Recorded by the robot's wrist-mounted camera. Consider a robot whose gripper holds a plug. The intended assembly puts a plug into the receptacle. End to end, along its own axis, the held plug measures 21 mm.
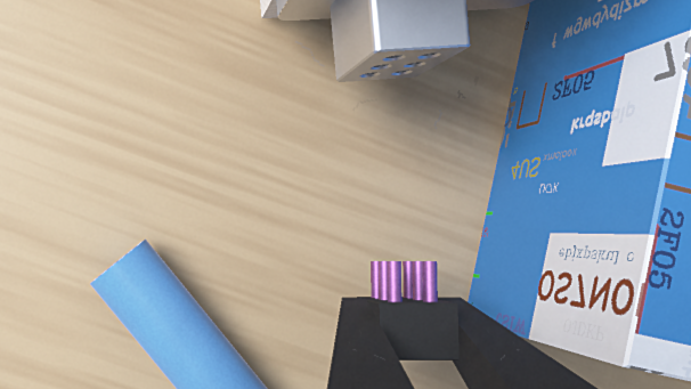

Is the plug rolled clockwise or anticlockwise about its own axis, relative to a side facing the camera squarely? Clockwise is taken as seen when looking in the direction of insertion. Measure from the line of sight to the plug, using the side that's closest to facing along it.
Clockwise

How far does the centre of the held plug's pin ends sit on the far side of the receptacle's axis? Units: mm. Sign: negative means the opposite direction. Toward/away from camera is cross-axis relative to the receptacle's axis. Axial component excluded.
3

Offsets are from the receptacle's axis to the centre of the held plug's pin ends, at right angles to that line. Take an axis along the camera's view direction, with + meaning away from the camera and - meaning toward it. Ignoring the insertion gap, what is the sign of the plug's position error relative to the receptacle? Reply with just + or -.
+
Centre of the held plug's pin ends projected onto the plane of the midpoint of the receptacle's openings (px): [385, 70]
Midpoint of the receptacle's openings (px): [398, 65]
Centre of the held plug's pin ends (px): [401, 261]

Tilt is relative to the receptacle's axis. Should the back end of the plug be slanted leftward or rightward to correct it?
It should be slanted rightward.

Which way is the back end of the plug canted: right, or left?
It's canted left.
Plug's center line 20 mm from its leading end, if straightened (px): [409, 345]
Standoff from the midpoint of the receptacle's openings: 45 mm
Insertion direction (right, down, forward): [-0.09, -1.00, 0.00]

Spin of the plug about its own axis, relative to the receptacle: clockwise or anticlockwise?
Anticlockwise

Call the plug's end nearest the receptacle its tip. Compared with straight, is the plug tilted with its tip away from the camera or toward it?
It's tilted with its tip away from the camera.

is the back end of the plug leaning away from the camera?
no
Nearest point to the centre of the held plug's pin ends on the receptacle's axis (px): [415, 261]
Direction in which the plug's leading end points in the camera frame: [0.00, -1.00, 0.06]
